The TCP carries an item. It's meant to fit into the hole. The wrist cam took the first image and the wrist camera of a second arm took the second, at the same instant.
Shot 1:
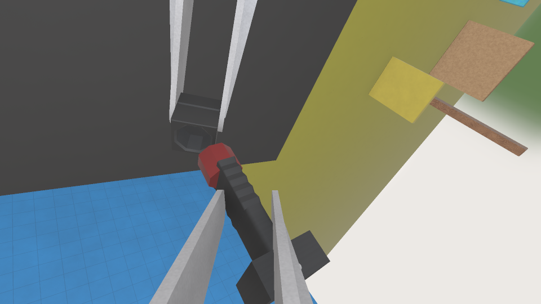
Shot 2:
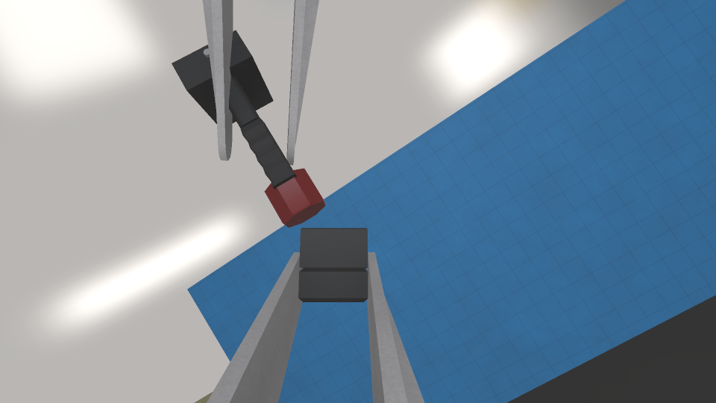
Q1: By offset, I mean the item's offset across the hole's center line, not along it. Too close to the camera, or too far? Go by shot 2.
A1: Too far.

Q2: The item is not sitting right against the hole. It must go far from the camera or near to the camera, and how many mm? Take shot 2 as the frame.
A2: Near to the camera, by 2.6 mm.

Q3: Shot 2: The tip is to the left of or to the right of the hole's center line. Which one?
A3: Left

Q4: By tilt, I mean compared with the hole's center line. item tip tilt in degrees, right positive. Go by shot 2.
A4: 31.2

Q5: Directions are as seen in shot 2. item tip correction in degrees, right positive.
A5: -31.2

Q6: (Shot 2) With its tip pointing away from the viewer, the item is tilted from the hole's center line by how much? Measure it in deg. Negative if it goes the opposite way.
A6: -6.0
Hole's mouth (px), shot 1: (193, 139)
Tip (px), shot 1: (213, 154)
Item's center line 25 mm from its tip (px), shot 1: (235, 193)
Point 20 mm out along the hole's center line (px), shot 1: (185, 169)
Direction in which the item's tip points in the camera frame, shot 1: [-0.50, -0.74, 0.45]
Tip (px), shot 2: (305, 214)
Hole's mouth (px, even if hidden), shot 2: (335, 232)
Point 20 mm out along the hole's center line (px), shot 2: (336, 179)
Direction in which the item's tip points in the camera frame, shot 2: [0.52, 0.82, -0.21]
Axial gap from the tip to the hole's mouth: 6.6 mm
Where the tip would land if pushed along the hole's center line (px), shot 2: (305, 232)
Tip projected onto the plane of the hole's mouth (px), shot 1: (215, 145)

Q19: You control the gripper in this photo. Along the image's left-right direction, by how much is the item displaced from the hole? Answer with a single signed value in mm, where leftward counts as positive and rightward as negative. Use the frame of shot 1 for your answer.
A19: -11.5 mm

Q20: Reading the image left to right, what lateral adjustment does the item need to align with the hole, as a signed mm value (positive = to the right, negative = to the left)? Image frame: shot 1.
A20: -11.5 mm

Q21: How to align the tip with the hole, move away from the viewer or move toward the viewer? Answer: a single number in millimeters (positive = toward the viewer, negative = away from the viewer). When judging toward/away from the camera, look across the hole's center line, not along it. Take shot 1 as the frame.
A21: +0.5

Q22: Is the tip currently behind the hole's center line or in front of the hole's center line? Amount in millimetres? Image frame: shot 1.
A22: 0.5 mm behind
